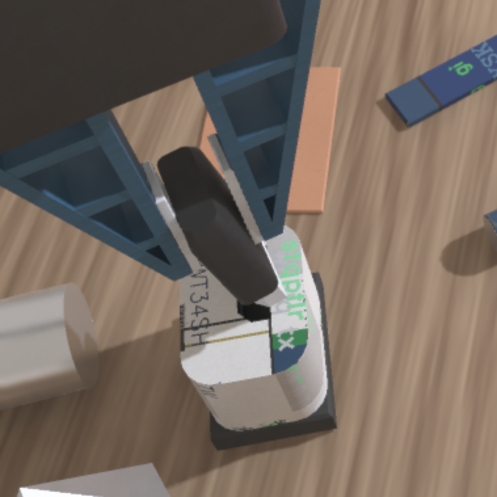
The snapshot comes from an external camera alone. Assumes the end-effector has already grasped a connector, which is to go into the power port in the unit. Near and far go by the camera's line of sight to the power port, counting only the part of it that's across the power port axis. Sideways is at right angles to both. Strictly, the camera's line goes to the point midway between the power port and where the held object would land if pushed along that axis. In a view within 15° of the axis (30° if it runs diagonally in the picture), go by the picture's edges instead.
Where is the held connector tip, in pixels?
[258, 271]
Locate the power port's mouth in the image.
[252, 284]
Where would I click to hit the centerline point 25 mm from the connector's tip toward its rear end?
[225, 233]
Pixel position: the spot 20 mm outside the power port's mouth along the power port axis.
[236, 247]
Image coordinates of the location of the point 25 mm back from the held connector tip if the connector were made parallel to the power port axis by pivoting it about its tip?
[238, 224]
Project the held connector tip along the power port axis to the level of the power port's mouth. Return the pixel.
[261, 278]
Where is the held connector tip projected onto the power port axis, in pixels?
[249, 277]
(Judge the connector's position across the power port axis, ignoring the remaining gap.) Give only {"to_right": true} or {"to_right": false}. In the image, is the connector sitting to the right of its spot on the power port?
{"to_right": true}
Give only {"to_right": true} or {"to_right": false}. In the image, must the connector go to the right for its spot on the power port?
{"to_right": false}
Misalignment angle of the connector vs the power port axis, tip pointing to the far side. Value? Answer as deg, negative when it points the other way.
2
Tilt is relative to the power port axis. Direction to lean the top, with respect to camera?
Away from the camera.
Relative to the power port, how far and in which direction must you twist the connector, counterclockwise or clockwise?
Twist it 17° clockwise.
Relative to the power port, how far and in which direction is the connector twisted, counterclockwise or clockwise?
It's twisted 17° counterclockwise.
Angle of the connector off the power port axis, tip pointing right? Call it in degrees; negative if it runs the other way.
8
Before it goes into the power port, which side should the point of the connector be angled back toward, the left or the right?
It should be angled back toward the left.
